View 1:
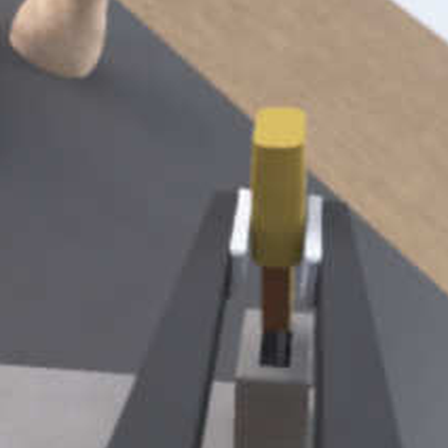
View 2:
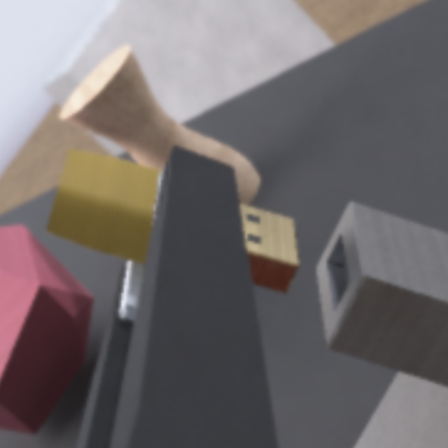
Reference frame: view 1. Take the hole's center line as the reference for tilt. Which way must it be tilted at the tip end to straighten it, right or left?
left

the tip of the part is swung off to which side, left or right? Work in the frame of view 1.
right

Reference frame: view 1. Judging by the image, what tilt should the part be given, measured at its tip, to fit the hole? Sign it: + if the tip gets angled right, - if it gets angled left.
-2°
